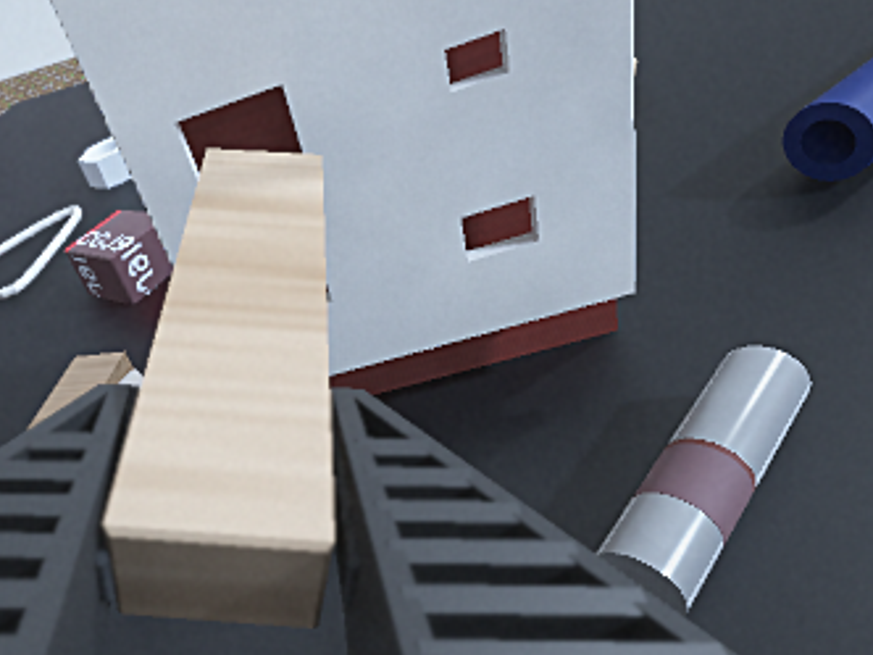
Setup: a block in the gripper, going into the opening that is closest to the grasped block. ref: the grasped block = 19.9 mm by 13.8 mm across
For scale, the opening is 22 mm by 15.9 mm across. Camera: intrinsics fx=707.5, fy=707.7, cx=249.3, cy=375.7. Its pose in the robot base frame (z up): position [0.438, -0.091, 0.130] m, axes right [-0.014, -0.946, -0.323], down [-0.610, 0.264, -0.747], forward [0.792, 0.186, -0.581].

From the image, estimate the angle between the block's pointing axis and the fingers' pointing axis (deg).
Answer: 6°
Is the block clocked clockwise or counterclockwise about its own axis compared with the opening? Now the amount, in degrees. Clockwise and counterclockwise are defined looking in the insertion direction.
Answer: Clockwise, 21°
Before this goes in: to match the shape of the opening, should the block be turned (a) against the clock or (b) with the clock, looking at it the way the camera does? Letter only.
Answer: a
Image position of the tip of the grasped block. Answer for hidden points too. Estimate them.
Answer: [262, 187]
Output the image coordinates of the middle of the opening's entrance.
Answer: [241, 142]
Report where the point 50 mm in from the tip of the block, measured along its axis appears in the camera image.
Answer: [242, 364]
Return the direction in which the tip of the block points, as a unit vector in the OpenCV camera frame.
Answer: [0.07, -0.65, 0.76]
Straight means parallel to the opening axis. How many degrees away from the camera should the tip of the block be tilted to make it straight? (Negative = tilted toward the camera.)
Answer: 3°
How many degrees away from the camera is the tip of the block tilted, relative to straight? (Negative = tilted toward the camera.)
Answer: -3°
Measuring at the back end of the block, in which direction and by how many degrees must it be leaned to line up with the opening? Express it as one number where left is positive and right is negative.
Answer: -5°
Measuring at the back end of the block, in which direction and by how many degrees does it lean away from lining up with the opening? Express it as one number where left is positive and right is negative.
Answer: +5°
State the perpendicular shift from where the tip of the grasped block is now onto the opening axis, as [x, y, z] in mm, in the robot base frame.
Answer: [0.0, 3.1, 2.8]
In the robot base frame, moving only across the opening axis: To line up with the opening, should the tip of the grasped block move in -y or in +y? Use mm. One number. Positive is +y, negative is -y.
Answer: 3.1
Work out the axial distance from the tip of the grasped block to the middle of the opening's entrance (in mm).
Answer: 18.3 mm
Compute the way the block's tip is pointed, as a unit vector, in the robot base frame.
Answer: [1.00, -0.09, 0.02]
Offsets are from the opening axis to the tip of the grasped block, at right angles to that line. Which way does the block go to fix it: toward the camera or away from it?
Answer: Toward the camera, 1.8 mm.
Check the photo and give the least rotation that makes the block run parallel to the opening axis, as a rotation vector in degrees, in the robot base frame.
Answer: [0, 1, 5]
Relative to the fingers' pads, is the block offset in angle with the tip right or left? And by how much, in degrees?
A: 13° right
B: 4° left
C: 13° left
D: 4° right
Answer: D
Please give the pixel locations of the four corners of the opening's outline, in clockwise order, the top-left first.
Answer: [174, 122], [282, 84], [305, 161], [203, 195]
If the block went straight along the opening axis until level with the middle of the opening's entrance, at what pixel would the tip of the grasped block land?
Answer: [260, 150]
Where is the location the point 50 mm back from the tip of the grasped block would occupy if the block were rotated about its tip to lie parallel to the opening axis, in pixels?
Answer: [274, 349]
